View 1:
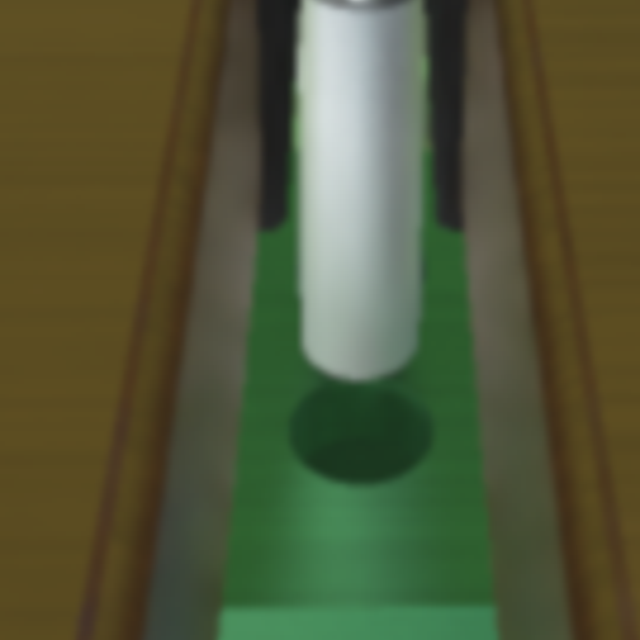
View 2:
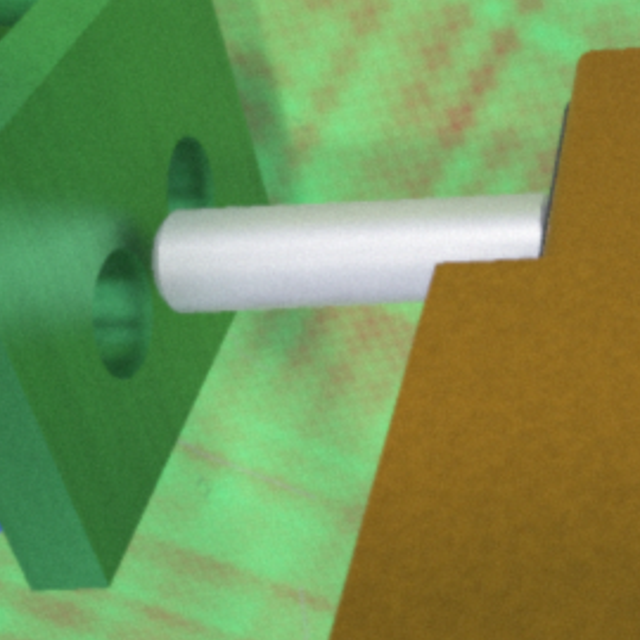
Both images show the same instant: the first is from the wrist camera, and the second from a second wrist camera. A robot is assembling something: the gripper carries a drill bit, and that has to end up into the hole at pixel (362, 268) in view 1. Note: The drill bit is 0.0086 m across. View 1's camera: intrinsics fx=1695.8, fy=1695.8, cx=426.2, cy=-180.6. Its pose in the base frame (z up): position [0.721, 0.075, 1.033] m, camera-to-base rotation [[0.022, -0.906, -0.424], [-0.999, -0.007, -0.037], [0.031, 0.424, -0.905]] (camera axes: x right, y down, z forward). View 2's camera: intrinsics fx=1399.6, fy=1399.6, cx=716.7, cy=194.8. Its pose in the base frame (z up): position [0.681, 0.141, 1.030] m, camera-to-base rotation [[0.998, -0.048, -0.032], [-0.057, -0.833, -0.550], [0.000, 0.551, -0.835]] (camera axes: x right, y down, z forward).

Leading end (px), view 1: [360, 345]
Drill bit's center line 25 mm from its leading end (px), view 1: [362, 63]
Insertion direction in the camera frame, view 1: [-0.02, 0.91, 0.42]
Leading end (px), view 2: [170, 261]
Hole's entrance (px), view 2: [192, 194]
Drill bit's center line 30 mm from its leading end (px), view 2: [527, 245]
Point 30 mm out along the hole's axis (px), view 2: [523, 178]
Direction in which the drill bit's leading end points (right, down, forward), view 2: [-1.00, 0.05, 0.03]
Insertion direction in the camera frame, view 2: [-1.00, 0.05, 0.03]
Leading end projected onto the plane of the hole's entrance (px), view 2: [151, 262]
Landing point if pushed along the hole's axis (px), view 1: [360, 362]
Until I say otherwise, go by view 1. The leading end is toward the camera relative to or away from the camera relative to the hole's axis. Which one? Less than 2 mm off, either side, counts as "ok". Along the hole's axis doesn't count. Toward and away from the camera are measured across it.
Toward
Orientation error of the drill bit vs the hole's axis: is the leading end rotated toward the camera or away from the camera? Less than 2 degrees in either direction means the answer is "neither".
neither
